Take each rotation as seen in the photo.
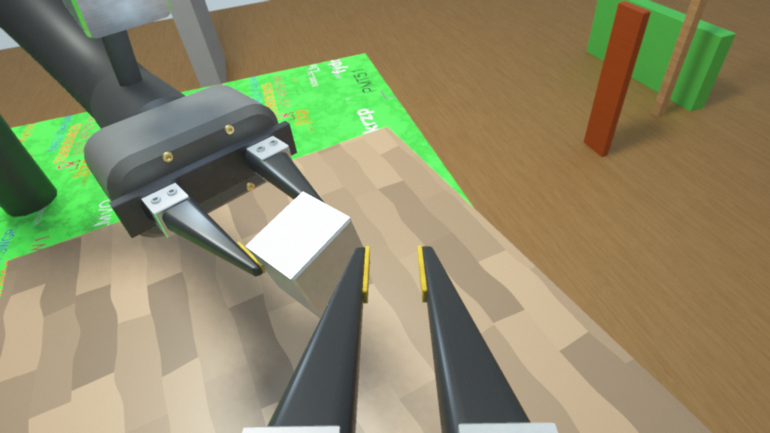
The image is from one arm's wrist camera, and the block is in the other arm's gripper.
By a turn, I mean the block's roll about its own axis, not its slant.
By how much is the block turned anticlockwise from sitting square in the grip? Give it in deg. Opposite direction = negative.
+12.1

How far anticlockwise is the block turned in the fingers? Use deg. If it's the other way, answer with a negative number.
+12.1
